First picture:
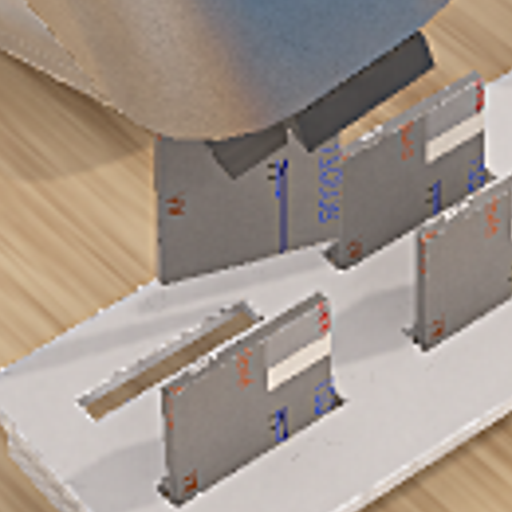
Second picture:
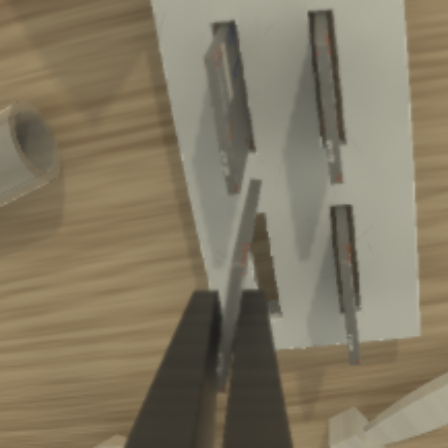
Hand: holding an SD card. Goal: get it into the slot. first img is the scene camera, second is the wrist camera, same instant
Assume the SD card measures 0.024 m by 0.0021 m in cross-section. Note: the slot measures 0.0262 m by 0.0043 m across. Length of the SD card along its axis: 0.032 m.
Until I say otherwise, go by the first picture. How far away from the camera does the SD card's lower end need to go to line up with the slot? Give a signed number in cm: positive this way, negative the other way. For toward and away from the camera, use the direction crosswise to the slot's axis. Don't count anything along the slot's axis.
-0.80
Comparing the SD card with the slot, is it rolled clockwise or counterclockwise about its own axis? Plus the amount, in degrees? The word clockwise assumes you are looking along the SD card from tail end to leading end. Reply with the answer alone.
Clockwise, 17°
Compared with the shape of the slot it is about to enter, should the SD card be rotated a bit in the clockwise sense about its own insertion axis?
No
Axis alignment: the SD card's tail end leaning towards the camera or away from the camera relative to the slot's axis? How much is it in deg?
Away, 2°
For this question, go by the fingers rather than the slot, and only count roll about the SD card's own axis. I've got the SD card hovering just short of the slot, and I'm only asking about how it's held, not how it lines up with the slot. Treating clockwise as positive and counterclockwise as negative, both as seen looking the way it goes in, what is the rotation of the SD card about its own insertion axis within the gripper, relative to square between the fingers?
12°
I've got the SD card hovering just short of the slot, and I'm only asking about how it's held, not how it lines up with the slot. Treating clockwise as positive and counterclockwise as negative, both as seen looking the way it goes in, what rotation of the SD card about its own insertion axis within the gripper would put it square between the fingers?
-12°
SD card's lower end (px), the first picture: (247, 258)
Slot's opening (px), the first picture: (170, 358)
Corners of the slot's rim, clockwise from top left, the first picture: (75, 398), (242, 298), (262, 319), (95, 420)
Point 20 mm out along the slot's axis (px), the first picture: (162, 254)
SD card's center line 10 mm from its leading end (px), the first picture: (248, 203)
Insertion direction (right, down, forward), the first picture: [0.01, 0.78, 0.63]
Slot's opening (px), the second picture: (263, 269)
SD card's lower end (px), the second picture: (246, 236)
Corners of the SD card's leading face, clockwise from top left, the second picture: (250, 177), (262, 179), (243, 291), (232, 289)
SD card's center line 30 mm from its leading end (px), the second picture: (229, 325)
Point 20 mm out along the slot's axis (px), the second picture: (258, 327)
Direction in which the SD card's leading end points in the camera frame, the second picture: [0.00, -0.48, 0.88]
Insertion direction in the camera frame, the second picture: [-0.02, -0.53, 0.85]
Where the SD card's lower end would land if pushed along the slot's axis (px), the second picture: (250, 214)
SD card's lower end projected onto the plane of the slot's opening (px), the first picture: (249, 304)
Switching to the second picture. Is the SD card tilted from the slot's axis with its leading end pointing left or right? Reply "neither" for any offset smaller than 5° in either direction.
neither
